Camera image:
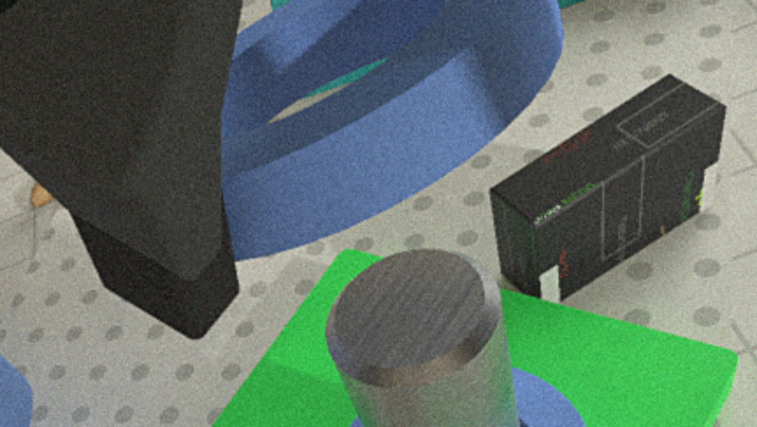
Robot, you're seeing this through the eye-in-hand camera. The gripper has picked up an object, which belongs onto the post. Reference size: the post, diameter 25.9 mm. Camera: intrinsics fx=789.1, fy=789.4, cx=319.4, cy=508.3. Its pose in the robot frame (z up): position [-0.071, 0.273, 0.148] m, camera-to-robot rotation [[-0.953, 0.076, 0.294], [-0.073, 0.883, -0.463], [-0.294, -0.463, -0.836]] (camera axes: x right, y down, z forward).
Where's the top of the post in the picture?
(407, 305)
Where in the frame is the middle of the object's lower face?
(339, 126)
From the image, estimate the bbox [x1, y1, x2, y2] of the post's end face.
[334, 249, 484, 367]
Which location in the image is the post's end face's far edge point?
(391, 254)
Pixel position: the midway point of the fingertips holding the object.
(328, 100)
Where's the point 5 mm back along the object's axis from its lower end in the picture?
(321, 83)
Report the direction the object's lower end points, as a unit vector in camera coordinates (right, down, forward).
[0.42, 0.63, 0.66]
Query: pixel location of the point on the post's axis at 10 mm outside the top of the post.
(392, 254)
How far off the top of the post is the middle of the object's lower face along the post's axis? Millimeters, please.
28.8 mm
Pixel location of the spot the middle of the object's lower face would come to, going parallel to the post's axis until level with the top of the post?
(394, 299)
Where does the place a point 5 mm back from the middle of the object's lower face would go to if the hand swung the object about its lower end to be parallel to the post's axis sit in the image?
(327, 86)
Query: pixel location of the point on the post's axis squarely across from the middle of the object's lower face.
(356, 132)
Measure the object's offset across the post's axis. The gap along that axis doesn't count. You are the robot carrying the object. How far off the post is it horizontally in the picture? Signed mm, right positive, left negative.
-1.5 mm
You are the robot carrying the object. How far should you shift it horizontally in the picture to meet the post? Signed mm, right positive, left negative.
+1.5 mm
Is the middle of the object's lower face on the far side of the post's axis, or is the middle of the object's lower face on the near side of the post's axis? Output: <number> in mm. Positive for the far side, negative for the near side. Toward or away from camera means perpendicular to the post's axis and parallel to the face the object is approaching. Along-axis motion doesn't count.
2.1
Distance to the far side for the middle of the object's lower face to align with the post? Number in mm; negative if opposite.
-2.1
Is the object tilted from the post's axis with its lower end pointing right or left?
right
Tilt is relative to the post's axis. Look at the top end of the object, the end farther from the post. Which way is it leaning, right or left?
Left
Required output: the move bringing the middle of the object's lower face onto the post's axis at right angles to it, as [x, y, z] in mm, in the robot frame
[-2.0, 1.7, 0.0]
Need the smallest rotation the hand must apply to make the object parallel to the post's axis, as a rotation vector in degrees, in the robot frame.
[-13, -9, 0]
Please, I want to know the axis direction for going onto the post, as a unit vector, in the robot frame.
[0.00, 0.00, -1.00]
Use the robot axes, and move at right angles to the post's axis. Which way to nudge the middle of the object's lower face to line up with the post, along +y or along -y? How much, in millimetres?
+y, 1.7 mm
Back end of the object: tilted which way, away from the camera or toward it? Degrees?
Away from the camera, 15°
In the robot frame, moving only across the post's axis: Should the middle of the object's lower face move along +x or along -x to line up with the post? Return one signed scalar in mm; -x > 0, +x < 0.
2.0
